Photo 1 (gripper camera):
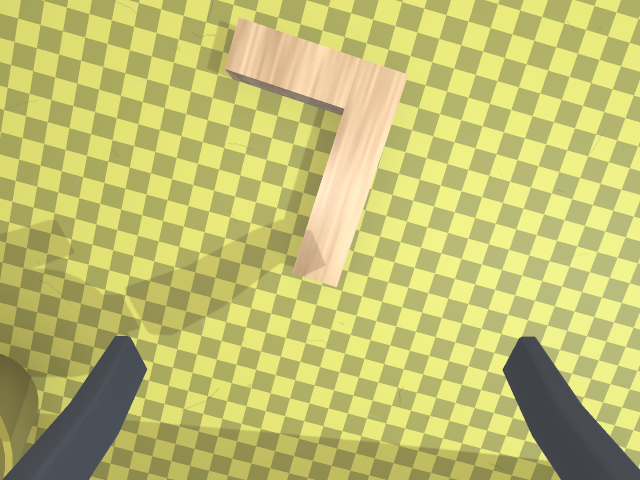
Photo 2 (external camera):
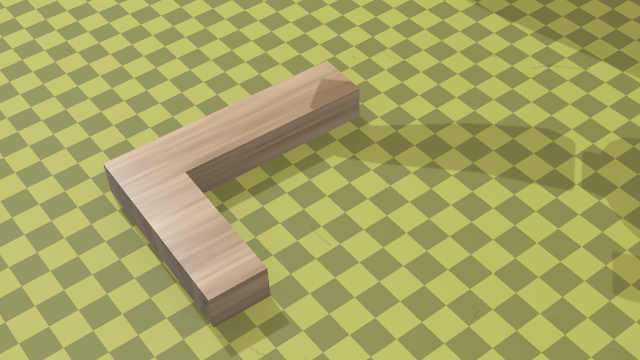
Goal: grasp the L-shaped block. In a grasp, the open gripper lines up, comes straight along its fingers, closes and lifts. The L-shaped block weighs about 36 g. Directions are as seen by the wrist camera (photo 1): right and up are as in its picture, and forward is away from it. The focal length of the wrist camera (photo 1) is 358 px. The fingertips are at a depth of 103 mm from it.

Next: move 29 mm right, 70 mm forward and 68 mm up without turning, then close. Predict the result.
It's held firmly, and lifts cleanly.

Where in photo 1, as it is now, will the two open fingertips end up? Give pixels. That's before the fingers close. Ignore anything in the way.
(272, 168) and (493, 167)

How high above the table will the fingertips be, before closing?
12 mm

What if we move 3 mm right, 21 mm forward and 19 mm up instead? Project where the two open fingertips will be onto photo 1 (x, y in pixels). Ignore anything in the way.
(177, 280) and (486, 280)

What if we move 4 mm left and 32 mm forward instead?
(171, 326) and (453, 327)

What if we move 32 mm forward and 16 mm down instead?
(180, 369) and (464, 370)

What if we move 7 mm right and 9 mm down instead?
(164, 383) and (535, 384)

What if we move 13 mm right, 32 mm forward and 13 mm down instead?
(216, 361) and (499, 362)

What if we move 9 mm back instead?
(121, 365) and (529, 366)
